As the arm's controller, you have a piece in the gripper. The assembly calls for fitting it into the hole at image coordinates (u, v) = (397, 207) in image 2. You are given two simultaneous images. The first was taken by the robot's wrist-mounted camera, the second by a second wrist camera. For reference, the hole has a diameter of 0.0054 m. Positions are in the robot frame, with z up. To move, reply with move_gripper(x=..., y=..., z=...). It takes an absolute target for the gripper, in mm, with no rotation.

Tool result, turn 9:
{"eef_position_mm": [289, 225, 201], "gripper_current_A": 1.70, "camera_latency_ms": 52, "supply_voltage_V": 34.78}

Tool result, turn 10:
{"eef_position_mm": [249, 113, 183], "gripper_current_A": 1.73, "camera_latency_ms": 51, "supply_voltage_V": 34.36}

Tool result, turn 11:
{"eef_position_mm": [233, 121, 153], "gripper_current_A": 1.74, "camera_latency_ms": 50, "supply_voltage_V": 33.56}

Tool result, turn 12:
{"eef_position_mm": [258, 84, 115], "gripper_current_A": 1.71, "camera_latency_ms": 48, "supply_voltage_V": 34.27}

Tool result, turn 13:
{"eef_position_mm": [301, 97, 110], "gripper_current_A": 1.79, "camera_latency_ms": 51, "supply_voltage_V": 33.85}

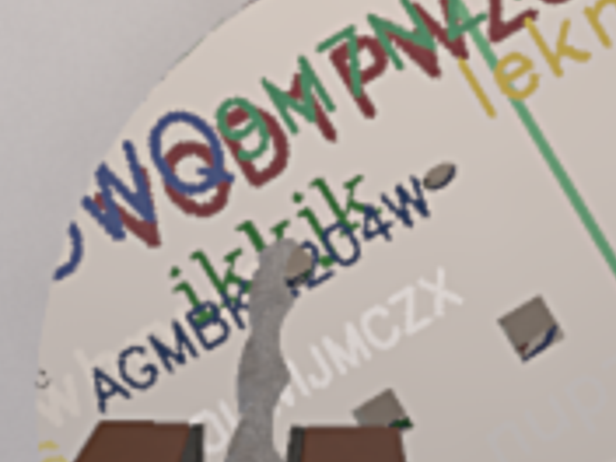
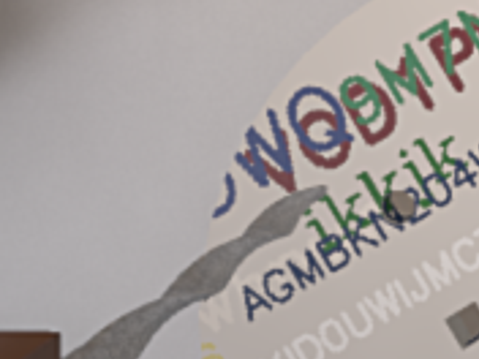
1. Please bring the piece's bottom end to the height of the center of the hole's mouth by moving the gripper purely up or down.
move_gripper(x=301, y=97, z=90)

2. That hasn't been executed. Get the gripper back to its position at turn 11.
move_gripper(x=233, y=121, z=153)

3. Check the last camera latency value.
51 ms
